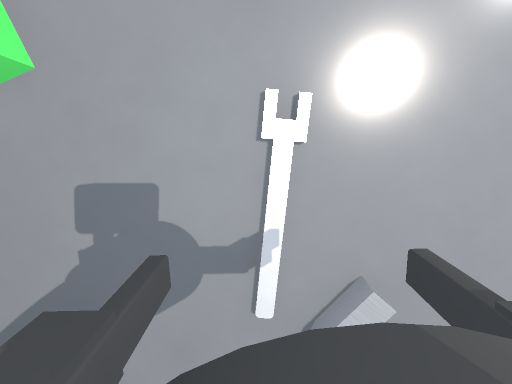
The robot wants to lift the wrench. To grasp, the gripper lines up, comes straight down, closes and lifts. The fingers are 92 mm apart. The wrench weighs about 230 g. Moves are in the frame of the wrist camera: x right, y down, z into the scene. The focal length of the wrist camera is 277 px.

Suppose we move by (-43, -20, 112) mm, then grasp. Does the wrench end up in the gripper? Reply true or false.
false

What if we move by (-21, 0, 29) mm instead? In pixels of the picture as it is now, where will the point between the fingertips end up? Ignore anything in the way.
(239, 252)

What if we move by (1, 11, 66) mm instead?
(276, 256)

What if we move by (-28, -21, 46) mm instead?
(228, 208)

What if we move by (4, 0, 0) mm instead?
(296, 268)
